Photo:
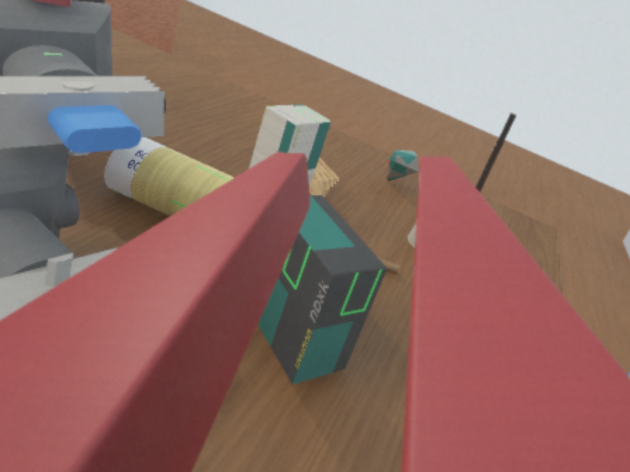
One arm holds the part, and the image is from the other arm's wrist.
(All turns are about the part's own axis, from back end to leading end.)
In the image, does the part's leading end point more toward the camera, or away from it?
Toward

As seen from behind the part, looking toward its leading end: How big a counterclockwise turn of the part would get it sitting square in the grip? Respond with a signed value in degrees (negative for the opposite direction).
7

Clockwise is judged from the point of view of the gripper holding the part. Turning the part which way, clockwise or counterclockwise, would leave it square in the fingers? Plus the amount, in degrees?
Counterclockwise, 7°

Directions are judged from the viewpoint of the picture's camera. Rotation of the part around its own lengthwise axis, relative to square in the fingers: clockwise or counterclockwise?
Counterclockwise

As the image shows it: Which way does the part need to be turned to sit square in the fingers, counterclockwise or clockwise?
Clockwise
